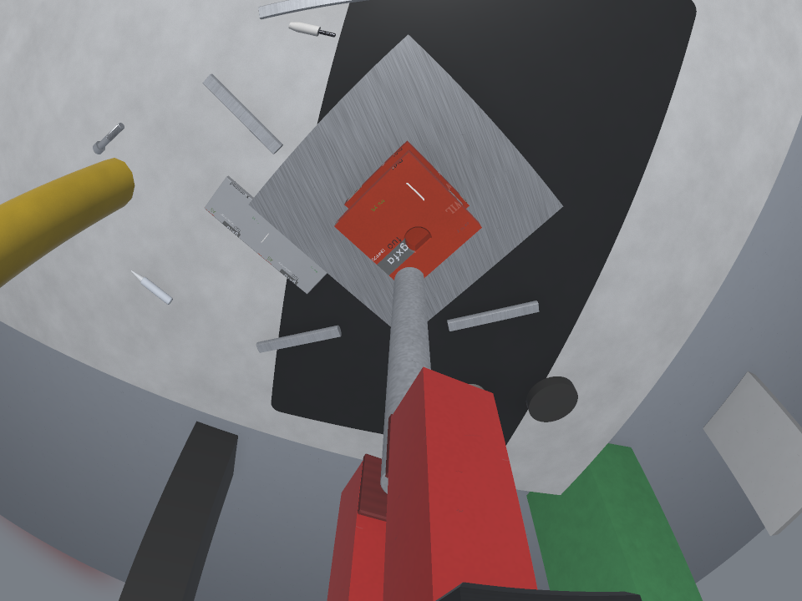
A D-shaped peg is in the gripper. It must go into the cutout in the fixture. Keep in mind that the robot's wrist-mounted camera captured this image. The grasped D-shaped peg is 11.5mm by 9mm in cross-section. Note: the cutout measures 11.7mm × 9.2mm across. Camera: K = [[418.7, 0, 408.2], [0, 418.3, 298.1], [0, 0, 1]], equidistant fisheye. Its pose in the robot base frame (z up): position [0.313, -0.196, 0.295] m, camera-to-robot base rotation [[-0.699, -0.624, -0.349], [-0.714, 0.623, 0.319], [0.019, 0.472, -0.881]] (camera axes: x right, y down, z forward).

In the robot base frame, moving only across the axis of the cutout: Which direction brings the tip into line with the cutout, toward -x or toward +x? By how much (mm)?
2.0 mm -x

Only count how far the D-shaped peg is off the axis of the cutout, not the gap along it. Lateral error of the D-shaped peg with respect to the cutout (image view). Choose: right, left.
Left

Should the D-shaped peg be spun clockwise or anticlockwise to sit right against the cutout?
clockwise

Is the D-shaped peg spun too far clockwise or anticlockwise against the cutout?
anticlockwise

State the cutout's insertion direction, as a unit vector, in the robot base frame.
[0.00, 0.00, -1.00]

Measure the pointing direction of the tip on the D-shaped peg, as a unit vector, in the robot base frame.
[-0.03, 0.00, -1.00]

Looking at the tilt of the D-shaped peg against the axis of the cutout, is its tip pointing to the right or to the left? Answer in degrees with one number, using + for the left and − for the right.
-1

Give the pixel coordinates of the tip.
(409, 281)

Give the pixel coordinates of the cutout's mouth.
(417, 239)

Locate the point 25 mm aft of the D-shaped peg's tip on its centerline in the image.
(410, 314)

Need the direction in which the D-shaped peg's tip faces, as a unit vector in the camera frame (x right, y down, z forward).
[0.00, -0.46, 0.89]

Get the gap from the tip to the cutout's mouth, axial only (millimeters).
39.9

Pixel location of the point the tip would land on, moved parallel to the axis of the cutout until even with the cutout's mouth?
(408, 243)

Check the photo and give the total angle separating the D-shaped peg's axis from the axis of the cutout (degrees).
2
